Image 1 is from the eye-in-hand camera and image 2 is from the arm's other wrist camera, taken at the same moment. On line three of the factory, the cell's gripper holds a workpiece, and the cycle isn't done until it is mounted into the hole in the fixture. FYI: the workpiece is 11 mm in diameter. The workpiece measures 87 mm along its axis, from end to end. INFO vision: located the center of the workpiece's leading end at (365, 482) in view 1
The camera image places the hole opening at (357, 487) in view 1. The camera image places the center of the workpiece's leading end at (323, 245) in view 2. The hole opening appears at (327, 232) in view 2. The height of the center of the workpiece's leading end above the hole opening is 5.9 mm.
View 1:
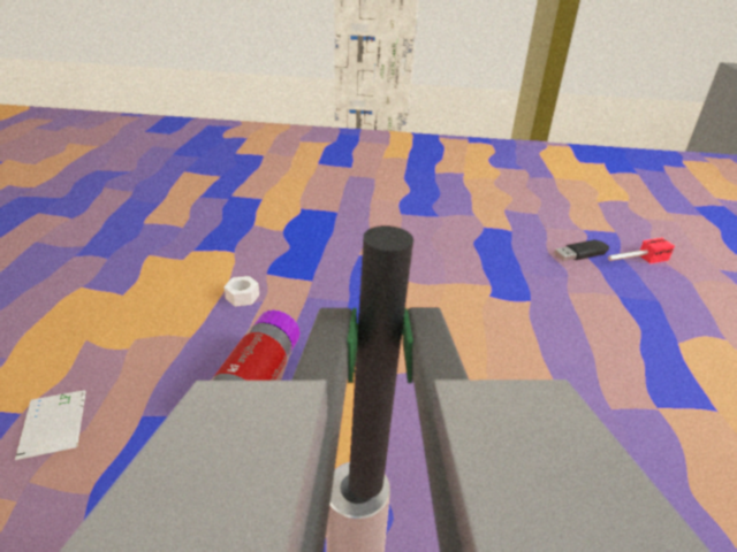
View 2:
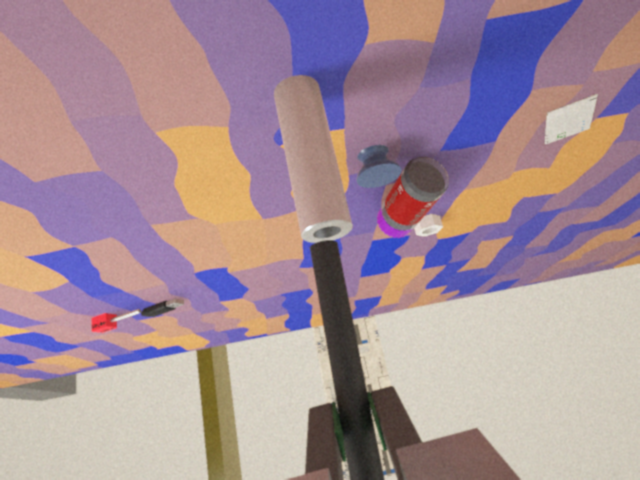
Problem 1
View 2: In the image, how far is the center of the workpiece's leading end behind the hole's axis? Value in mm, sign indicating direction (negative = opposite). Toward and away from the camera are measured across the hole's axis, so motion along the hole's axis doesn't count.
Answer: -2.1
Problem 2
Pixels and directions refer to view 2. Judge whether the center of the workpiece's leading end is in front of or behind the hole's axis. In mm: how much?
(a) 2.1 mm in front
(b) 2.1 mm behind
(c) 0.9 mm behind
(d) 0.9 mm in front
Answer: a
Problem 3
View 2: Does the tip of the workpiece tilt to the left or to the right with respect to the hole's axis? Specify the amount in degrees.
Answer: 1 deg right
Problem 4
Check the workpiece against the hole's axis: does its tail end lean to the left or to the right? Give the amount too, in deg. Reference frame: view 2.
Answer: 1 deg left
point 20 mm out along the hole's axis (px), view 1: (359, 446)
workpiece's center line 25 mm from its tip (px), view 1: (370, 428)
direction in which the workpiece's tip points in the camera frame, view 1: [-0.06, 0.83, 0.56]
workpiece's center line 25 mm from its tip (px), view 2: (335, 309)
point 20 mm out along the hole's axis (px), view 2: (337, 280)
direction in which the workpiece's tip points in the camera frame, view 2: [-0.17, -0.92, 0.36]
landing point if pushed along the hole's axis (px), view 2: (320, 231)
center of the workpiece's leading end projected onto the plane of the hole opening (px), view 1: (365, 493)
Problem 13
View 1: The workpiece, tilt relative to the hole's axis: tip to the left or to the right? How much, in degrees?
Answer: 1 deg left
